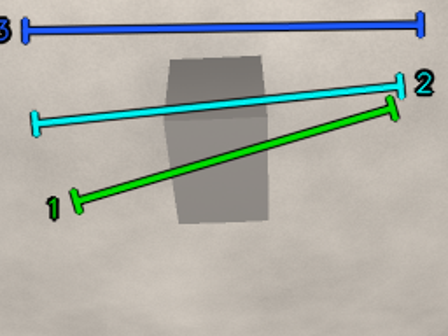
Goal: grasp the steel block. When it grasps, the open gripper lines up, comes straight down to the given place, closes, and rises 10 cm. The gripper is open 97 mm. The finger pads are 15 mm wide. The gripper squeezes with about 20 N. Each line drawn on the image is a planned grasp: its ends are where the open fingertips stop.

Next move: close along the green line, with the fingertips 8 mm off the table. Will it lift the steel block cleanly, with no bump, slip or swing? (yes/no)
yes
